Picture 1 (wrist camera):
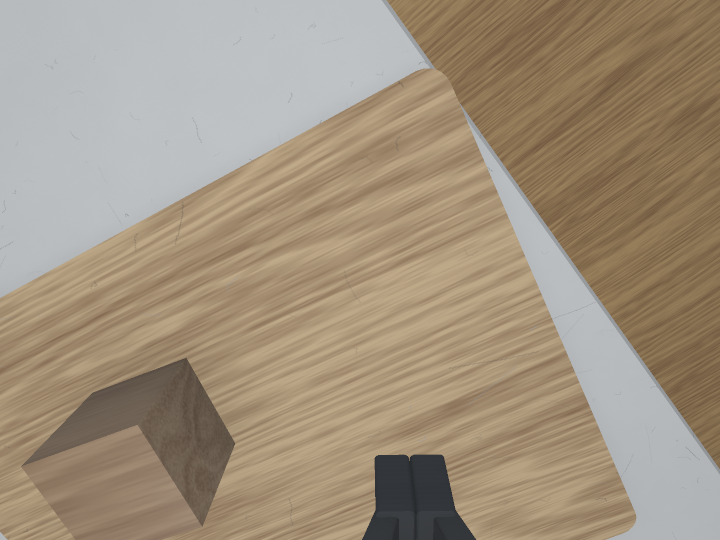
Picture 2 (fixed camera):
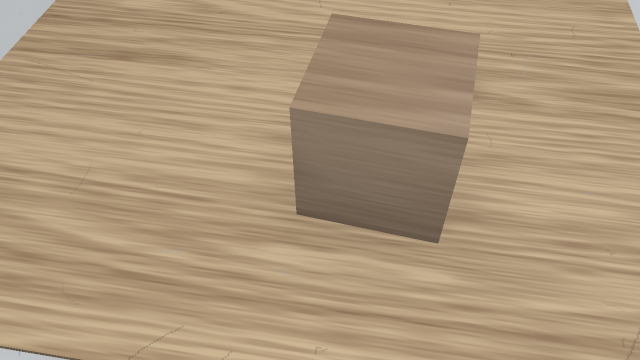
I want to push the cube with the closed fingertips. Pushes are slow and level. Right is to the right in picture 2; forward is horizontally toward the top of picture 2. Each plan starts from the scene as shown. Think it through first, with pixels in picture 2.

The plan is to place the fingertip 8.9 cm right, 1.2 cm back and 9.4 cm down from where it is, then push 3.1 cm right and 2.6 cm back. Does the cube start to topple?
Center of mass: (384, 127)
Path: (266, 113) to (341, 156)
The push is 2.5 cm up, and the edge of the base is 3.5 cm past the center of mass.
Tipping takes table friction over about 1.4, and most tables have less.
Answer: No.

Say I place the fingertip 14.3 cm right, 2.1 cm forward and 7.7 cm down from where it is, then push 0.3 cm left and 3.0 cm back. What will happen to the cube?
Center of mass: (384, 127)
Path: (388, 34) to (388, 76)
Looking along the push, its line passes 0.1 cm left of the center of mass.
That leaves almost no lever to turn it.
Answer: It slides along with almost no turn.

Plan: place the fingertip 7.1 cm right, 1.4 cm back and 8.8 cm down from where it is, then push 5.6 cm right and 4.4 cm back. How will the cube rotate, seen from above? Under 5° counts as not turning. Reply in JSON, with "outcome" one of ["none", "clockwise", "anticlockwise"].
Center of mass: (384, 127)
Path: (223, 106) to (361, 185)
Looking along the push, its line passes 3.1 cm right of the center of mass.
Pushing on the right turns it counterclockwise.
Answer: {"outcome": "anticlockwise"}
